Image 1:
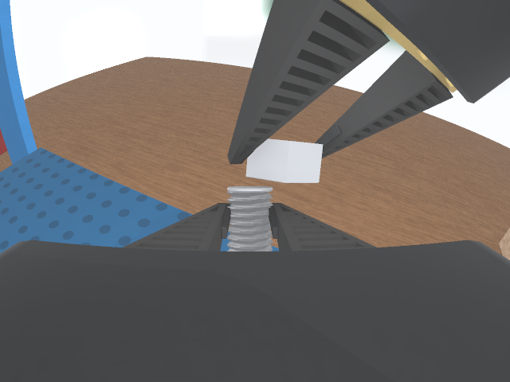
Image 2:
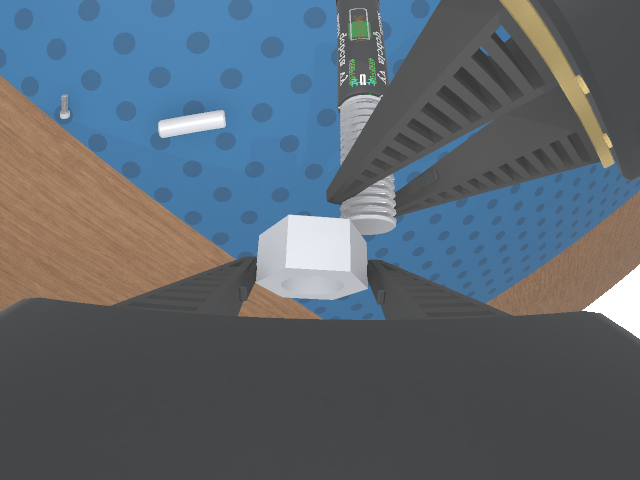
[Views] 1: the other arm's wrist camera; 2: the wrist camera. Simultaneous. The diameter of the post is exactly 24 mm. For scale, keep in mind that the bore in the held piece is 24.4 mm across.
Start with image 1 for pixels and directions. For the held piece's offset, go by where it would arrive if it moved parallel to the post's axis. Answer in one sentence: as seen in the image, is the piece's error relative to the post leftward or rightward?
Its error is rightward.

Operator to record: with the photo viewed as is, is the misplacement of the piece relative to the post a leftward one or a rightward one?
Rightward

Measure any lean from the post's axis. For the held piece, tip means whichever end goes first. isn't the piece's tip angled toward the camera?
no

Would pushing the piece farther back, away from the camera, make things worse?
Yes

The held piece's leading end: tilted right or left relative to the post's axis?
Left

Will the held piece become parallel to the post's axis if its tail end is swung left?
Yes

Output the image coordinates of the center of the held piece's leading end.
(280, 176)

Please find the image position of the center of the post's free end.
(249, 187)

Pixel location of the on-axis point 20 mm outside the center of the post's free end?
(249, 147)

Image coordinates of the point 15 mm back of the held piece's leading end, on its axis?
(283, 150)

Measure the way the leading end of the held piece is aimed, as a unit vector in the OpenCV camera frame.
[-0.08, 0.98, 0.20]

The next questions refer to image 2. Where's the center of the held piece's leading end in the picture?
(313, 238)

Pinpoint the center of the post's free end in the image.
(368, 227)

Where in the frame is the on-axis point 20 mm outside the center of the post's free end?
(368, 275)

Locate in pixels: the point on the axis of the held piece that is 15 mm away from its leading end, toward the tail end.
(312, 273)

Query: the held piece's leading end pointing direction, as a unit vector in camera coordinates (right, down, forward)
[0.02, -0.92, 0.40]

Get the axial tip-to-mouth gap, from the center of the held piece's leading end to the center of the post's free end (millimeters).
5

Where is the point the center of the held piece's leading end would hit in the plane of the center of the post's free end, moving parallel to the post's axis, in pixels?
(314, 226)

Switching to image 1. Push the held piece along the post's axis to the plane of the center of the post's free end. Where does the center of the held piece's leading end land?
(280, 185)
